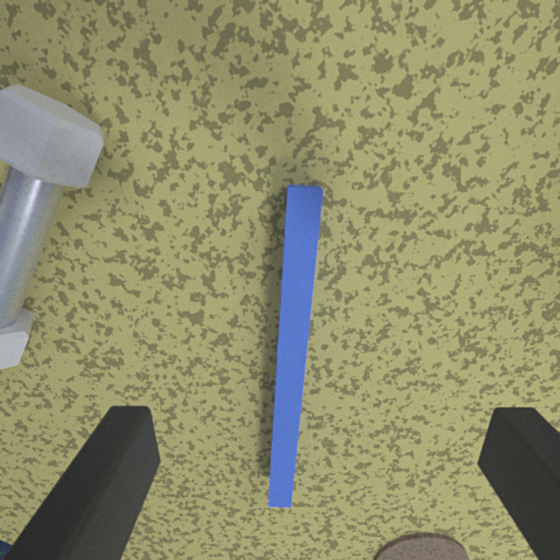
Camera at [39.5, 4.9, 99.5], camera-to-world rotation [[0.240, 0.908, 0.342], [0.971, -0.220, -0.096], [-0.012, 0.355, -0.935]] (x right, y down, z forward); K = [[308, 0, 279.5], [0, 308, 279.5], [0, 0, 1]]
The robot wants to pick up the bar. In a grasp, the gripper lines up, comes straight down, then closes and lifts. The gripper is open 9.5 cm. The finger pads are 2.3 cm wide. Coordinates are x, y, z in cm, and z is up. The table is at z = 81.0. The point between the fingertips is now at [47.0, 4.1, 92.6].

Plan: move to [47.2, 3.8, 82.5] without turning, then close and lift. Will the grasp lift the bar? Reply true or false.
true
